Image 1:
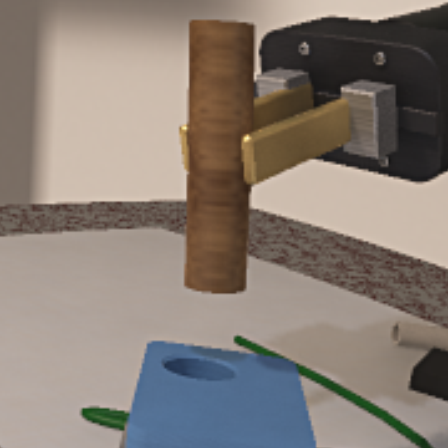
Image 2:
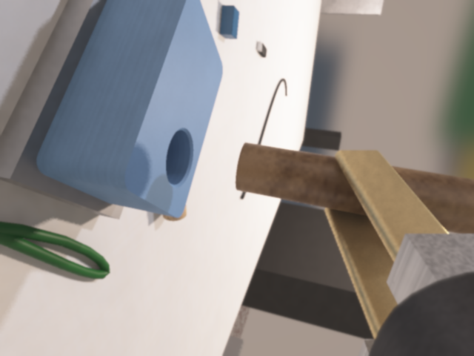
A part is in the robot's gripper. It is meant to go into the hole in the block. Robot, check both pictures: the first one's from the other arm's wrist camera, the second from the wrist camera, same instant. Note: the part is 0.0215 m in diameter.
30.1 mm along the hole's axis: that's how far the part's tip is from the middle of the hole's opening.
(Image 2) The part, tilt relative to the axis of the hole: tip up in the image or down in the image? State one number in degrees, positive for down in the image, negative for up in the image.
-1
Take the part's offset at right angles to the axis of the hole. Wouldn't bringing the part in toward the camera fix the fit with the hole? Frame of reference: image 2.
No
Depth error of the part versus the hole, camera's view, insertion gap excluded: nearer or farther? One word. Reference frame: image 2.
nearer
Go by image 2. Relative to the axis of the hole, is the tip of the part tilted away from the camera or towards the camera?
towards
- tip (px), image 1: [214, 286]
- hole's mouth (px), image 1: [200, 366]
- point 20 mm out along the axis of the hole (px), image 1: [206, 313]
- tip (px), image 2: [241, 166]
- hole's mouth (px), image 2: [180, 158]
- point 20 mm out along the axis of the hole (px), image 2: [221, 164]
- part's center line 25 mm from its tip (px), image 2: [299, 176]
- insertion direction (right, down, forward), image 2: [-0.95, -0.16, 0.25]
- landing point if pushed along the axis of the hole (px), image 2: [179, 156]
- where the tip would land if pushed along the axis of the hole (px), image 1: [204, 367]
